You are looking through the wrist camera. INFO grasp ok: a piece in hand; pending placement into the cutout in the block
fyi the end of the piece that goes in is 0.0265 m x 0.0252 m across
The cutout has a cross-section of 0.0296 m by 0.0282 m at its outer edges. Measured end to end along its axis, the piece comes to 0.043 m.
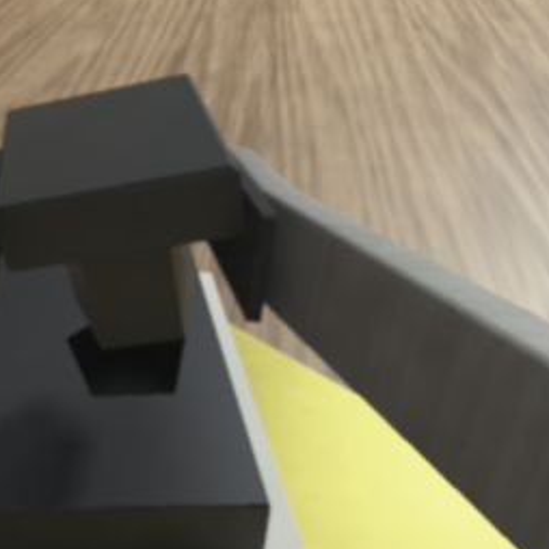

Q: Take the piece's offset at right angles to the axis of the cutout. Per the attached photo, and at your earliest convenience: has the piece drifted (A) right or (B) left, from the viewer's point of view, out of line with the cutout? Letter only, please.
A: A

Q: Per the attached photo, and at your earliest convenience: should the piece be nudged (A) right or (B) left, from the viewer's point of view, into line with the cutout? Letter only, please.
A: B

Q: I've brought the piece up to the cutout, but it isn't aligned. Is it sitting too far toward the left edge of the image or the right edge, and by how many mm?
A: The right edge, 3 mm

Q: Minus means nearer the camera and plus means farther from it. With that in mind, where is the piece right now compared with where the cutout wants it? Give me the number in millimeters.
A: -5 mm

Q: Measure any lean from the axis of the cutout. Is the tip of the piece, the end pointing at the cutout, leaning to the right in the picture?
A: Yes

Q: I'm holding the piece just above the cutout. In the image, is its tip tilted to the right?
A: Yes

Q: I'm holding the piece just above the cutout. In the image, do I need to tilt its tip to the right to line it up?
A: No
